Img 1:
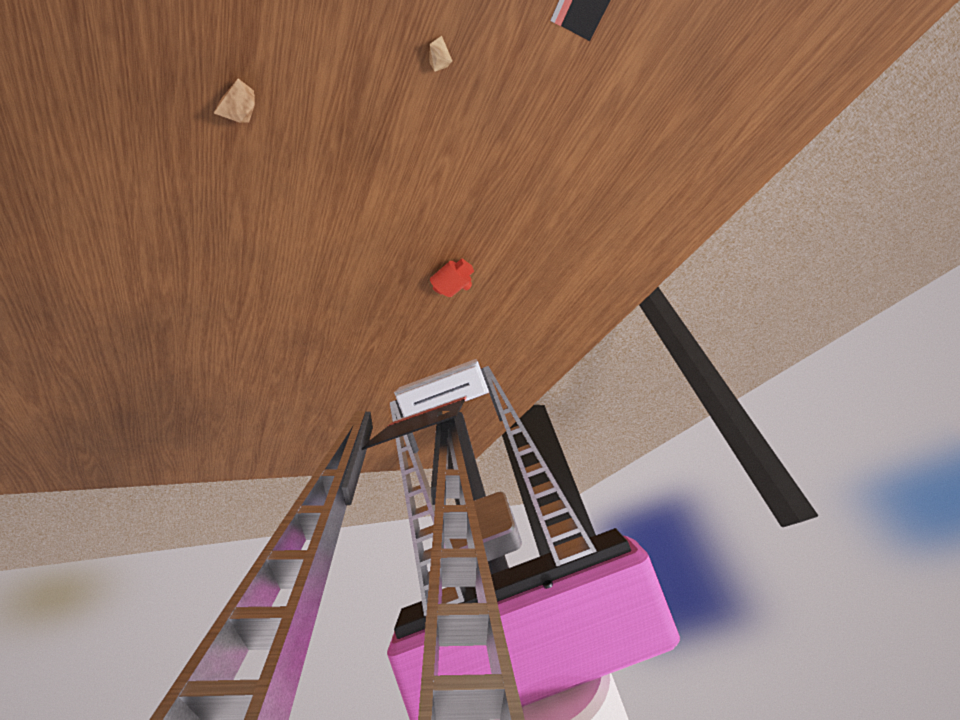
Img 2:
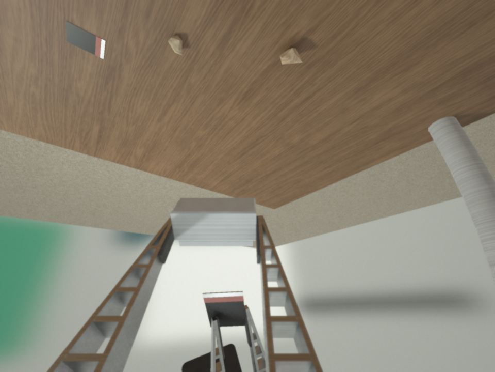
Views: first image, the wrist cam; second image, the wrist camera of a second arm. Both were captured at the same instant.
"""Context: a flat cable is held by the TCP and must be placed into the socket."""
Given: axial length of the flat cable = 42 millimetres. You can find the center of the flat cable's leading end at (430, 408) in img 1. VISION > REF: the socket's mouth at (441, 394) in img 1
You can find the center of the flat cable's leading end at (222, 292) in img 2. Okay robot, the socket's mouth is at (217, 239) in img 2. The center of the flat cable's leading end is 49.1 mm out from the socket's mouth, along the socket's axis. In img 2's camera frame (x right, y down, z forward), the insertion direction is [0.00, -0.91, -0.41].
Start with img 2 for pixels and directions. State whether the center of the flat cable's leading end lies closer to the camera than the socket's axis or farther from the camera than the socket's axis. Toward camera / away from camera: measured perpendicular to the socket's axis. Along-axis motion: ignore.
farther

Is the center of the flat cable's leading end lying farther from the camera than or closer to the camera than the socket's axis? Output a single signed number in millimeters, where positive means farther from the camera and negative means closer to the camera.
2.6

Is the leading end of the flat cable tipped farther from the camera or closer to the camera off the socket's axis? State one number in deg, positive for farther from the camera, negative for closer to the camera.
-2.7

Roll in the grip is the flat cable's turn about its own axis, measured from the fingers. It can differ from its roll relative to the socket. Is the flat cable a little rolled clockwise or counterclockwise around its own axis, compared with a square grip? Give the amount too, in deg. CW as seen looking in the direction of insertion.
counterclockwise, 20.4 degrees
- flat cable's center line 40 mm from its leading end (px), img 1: (407, 432)
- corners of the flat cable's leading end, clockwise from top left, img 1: (395, 420), (465, 395), (466, 397), (396, 422)
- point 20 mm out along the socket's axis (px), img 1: (438, 401)
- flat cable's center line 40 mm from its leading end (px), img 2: (228, 325)
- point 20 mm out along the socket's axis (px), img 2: (219, 264)
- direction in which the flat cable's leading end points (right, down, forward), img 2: [-0.06, -0.88, -0.46]
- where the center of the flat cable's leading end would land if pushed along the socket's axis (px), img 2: (218, 236)
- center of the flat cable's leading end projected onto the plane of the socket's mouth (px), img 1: (438, 389)
